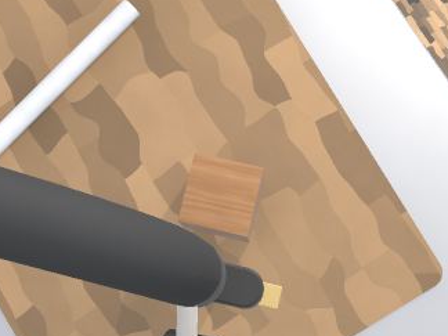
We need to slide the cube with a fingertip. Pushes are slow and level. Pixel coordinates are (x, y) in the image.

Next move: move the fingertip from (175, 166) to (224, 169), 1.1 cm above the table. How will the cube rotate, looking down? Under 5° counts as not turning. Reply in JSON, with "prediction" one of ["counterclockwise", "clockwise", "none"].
{"prediction": "clockwise"}
